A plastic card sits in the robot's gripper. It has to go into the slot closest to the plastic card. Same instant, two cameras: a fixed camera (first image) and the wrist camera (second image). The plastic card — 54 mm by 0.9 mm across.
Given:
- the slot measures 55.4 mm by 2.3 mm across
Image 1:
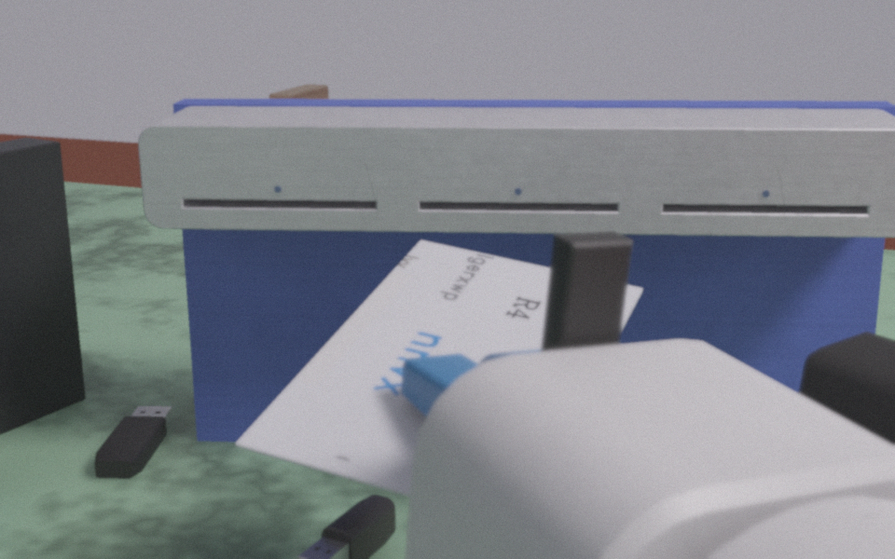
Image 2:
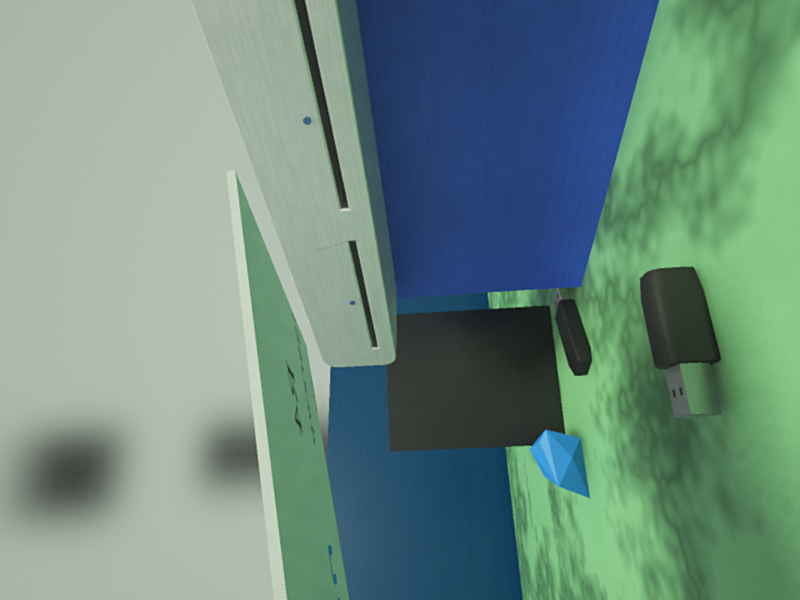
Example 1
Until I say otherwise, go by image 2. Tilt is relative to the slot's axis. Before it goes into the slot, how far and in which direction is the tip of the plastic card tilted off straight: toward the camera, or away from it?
11.9° toward the camera
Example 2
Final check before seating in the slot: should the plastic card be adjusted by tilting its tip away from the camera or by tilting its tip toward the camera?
It should be adjusted by tilting its tip 11.9° away from the camera.
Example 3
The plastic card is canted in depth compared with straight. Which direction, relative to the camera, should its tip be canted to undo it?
Away from the camera
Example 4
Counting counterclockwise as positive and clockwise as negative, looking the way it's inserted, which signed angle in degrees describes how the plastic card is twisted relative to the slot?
-5.2°
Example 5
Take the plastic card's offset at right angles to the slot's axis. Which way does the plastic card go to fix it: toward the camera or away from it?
Away from the camera, 3 mm.
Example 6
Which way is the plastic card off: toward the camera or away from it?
Toward the camera, 3 mm.
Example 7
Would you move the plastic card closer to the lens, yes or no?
No
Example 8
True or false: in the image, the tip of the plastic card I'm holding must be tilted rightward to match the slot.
True
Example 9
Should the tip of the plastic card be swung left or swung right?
It should be swung right.
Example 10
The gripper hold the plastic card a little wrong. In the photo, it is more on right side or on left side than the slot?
Left side
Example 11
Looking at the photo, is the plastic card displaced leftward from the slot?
Yes
